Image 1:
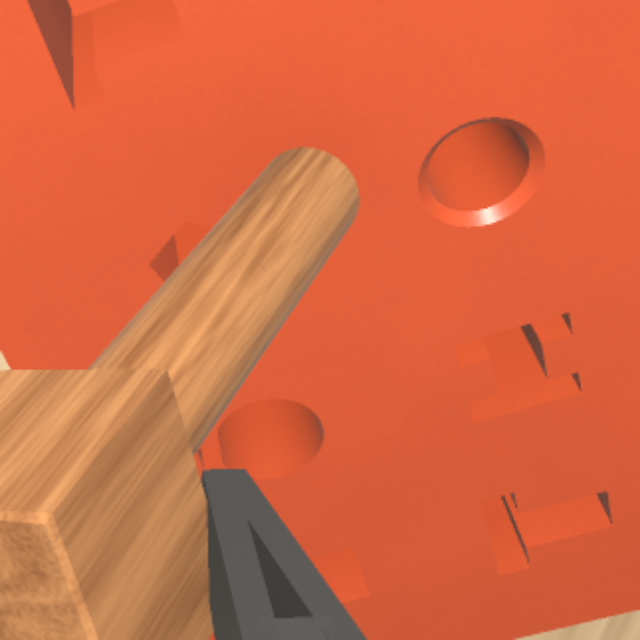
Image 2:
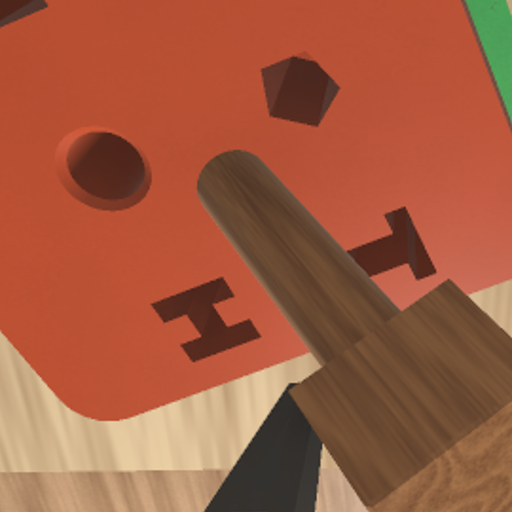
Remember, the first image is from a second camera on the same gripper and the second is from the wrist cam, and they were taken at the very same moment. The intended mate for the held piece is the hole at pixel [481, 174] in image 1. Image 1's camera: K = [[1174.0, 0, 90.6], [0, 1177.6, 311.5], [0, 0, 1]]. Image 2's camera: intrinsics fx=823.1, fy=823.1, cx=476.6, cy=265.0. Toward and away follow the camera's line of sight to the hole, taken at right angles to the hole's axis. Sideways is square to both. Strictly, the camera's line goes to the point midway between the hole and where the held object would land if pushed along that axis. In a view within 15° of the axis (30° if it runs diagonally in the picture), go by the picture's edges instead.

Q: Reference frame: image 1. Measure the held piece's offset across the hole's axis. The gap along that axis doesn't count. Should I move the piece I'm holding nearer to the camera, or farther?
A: I should move it farther.
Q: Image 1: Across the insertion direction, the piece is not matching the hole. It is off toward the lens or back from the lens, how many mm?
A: Toward the lens, 11.9 mm.
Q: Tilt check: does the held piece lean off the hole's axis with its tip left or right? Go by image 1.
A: Right
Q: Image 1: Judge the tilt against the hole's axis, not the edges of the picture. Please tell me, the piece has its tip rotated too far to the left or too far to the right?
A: Too far to the right.
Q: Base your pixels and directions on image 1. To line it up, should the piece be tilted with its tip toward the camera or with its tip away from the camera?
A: Tilt it 18° with its tip toward the camera.
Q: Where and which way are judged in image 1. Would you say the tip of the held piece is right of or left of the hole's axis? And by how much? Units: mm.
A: Left, 20.0 mm
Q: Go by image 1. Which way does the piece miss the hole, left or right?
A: left
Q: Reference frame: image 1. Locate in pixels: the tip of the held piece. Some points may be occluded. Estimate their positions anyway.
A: [311, 192]
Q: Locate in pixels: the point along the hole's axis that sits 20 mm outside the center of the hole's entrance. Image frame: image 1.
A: [530, 261]
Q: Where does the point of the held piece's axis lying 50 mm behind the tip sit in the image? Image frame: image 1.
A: [143, 408]
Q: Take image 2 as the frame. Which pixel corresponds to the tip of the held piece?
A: [232, 182]
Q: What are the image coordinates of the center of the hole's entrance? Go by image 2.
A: [103, 169]
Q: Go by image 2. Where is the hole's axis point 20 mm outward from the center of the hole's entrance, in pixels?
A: [64, 222]
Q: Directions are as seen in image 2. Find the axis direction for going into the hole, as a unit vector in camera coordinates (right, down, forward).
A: [-0.08, -0.51, 0.86]
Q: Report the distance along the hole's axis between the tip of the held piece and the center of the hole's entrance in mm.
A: 5.6 mm
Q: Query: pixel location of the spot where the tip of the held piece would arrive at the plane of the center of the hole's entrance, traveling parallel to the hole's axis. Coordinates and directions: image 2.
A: [237, 169]
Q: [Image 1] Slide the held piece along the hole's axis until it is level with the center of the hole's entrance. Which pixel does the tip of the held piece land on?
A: [303, 170]
